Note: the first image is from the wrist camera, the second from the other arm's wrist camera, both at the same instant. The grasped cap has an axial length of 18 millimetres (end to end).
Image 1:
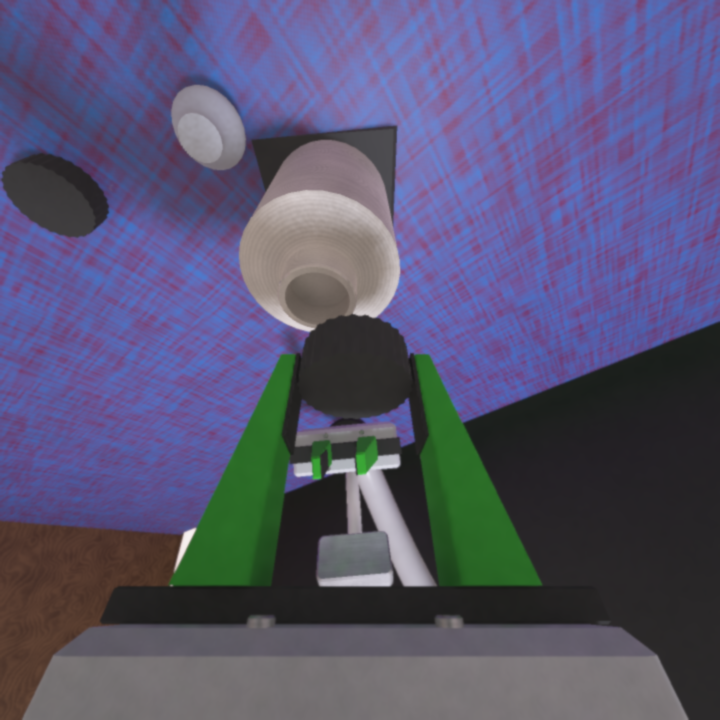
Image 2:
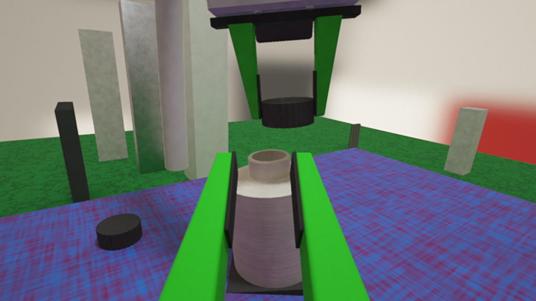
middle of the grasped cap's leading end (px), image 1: (355,353)
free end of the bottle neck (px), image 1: (317,301)
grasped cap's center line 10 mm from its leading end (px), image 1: (355,373)
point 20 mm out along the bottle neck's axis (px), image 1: (313,331)
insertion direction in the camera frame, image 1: [0.00, -0.75, 0.66]
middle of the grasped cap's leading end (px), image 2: (287,122)
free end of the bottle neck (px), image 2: (268,155)
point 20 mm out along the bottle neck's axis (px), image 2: (267,132)
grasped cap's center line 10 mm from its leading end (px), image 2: (287,110)
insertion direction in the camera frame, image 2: [0.07, 0.95, 0.31]
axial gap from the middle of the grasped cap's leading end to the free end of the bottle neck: 28.4 mm
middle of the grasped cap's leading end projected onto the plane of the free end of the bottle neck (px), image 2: (289,156)
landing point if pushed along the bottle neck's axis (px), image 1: (355,308)
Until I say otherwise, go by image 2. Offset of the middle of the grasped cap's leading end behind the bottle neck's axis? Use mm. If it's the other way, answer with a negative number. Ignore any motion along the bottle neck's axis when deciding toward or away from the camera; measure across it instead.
-5.1
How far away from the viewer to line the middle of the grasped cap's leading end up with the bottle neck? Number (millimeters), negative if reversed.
5.1
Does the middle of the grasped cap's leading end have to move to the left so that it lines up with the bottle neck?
yes
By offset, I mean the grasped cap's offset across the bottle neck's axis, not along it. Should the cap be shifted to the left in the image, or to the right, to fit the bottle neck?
It should be shifted to the left.
